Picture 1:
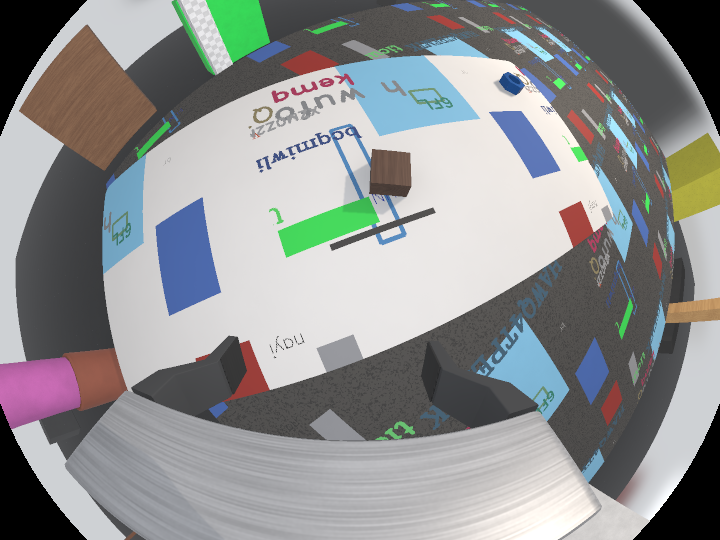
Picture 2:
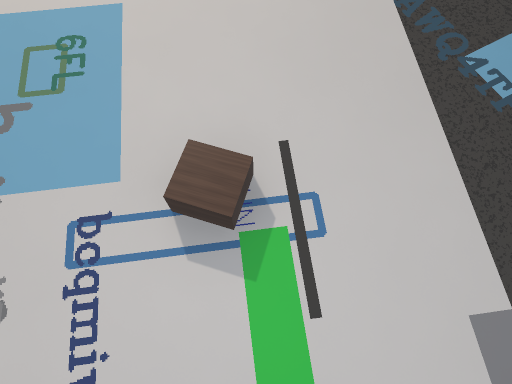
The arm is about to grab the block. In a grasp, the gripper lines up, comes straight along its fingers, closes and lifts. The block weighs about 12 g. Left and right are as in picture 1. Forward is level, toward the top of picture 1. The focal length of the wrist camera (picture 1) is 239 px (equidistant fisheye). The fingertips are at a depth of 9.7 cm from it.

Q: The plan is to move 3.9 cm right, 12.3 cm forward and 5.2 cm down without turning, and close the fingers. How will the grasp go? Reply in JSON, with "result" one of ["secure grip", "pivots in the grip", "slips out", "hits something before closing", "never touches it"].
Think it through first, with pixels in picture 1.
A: Open fingertips: [338, 168] and [444, 174]
Their height above the table: 2.6 cm
Way in: clear.
Between the pads: nothing. They close 0.3 cm short of it.
Answer: {"result": "never touches it"}

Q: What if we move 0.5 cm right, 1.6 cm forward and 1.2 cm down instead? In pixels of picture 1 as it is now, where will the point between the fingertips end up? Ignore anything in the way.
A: [342, 321]

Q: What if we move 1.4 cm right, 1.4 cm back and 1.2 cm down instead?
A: [361, 382]
